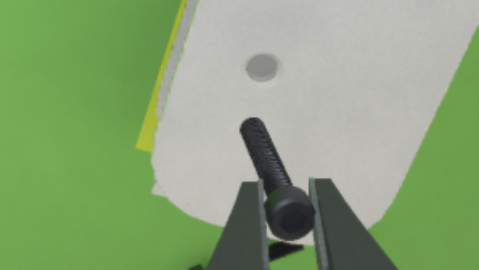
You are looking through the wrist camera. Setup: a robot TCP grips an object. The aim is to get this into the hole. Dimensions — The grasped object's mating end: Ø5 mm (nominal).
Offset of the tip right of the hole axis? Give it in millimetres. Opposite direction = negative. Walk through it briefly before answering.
Tip at [252, 127], hole at [262, 71]
Gap along the axis ≈ 10.9 mm
Pushed straight in, it lands at [249, 98]
Its miss has a component of 15.5 px left
Scale that way ≈ 4.96 px/mm
Offset = 15.5 / 4.96 = 3.1 mm
Answer: -3.1

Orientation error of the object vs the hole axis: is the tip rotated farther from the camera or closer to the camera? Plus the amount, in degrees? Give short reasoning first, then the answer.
Tip at [252, 127]
30 mm back along its center line: [290, 214]
If it were straight, that would be at [260, 233]
The difference has a component of 14.2 px closer to the camera
At about 5.04 px/mm, that's 14.2 / 5.04 = 2.8 mm
Its tail end leans asin(2.8 / 30) = 5° that way, so its tip points farther from the camera
Answer: 5 degrees farther

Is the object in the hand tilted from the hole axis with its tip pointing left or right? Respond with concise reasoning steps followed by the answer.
Tip at [252, 127]
30 mm back along its center line: [290, 214]
If it were straight, that would be at [260, 233]
The difference has a component of 31.0 px right
At about 6.33 px/mm, that's 31.0 / 6.33 = 4.9 mm
Its tail end leans asin(4.9 / 30) = 9° that way, so its tip points left
Answer: Left

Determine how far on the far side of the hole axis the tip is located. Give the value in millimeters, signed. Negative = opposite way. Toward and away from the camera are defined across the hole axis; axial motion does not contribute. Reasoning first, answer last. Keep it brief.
Tip at [252, 127], hole at [262, 71]
Gap along the axis ≈ 10.9 mm
Pushed straight in, it lands at [249, 98]
Its miss has a component of 25.9 px farther from the camera
Scale that way ≈ 4.29 px/mm
Offset = 25.9 / 4.29 = 6.0 mm
Answer: 6.0

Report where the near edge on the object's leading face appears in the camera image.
[250, 116]

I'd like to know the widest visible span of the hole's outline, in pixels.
32

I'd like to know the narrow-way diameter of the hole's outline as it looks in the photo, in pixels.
28

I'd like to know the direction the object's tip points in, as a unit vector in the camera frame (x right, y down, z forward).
[-0.14, -0.30, 0.94]

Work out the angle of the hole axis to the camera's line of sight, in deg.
30
